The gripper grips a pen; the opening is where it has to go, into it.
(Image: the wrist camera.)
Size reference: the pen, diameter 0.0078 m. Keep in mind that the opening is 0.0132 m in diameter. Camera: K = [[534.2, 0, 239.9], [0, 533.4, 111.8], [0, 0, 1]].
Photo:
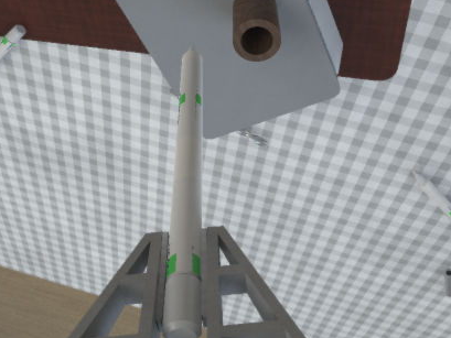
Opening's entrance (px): (256, 41)
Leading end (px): (192, 46)
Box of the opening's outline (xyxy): [240, 26, 273, 54]
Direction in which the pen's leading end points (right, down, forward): [-0.06, -0.53, 0.85]
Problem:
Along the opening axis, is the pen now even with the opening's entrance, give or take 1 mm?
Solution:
Yes
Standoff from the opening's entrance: 0.2 mm
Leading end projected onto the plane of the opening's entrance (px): (192, 46)
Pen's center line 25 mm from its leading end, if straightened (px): (188, 80)
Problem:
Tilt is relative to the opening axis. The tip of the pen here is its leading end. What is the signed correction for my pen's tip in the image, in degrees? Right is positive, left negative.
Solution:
3°
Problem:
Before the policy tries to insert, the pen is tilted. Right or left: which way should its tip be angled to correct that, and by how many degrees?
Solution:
Right, 3 degrees
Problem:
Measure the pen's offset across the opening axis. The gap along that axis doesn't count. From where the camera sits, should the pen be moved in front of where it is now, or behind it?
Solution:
in front
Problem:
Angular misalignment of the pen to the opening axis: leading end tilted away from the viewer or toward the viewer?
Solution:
Away
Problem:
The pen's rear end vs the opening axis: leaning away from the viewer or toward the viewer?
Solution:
Toward
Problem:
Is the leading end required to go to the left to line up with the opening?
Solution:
No
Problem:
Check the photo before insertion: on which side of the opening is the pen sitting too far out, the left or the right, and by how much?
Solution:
The left, 26.0 mm
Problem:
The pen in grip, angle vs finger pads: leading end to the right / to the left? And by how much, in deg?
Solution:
0 deg
